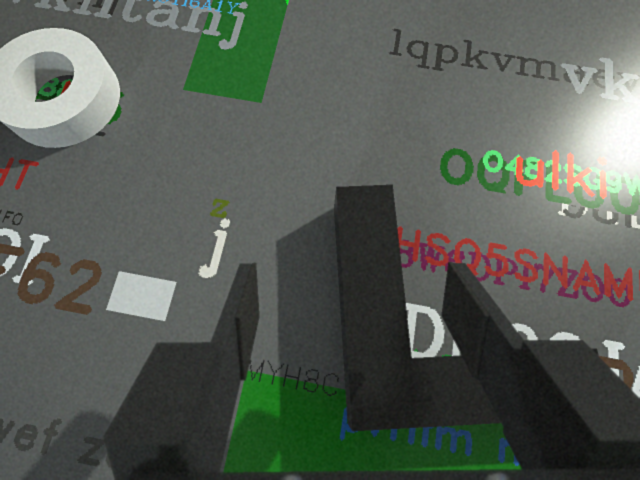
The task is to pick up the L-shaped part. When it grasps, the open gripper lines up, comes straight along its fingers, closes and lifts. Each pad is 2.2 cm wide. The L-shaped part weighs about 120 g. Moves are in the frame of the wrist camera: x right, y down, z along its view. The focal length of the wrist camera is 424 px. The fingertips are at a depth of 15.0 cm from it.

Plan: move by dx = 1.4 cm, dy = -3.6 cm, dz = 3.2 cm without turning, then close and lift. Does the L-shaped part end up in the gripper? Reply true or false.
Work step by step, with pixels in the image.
Open fingertips: [302, 197] and [455, 196]
Their height above the table: 4.0 cm
Way in: clear.
Between the pads: nothing. They close 0.9 cm short of it.
Answer: false

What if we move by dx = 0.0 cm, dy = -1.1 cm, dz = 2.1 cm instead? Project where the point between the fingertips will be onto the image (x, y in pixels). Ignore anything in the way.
[347, 255]

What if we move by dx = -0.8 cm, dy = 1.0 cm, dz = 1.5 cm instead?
[329, 311]

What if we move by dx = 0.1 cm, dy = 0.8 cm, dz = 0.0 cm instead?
[355, 313]

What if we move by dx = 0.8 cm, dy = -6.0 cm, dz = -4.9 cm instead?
[398, 62]

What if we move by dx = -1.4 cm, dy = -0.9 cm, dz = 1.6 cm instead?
[313, 262]

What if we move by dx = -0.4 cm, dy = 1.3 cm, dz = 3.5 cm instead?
[335, 309]

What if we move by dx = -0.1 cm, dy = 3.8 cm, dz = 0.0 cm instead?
[349, 396]
